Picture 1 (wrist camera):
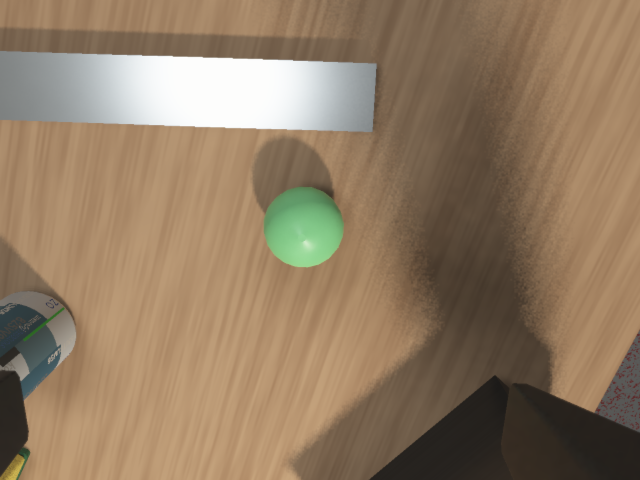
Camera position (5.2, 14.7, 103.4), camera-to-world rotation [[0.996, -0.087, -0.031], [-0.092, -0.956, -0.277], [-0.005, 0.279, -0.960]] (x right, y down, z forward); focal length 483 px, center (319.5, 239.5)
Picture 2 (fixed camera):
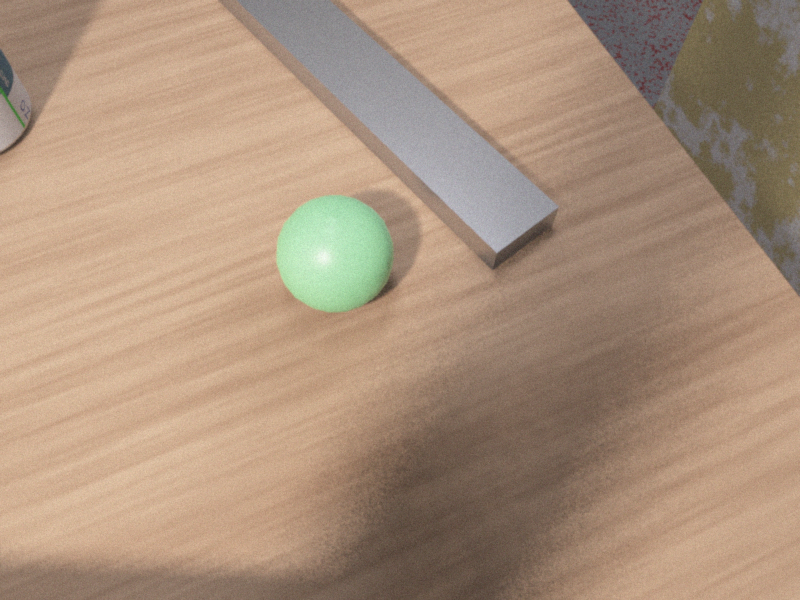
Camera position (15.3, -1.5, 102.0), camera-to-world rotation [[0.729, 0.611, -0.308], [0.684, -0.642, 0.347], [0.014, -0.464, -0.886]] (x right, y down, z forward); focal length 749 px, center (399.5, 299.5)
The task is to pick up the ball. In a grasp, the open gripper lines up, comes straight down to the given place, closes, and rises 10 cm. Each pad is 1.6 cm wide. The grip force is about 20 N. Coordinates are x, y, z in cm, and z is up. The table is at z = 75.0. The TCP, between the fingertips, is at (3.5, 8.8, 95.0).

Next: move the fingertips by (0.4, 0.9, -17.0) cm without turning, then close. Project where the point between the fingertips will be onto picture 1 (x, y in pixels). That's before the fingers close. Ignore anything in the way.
(306, 199)

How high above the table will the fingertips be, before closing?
3.1 cm

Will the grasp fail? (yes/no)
yes

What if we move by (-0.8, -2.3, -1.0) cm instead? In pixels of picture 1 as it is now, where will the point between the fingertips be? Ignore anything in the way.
(248, 470)

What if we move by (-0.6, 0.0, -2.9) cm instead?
(253, 343)

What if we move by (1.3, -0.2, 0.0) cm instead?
(331, 414)
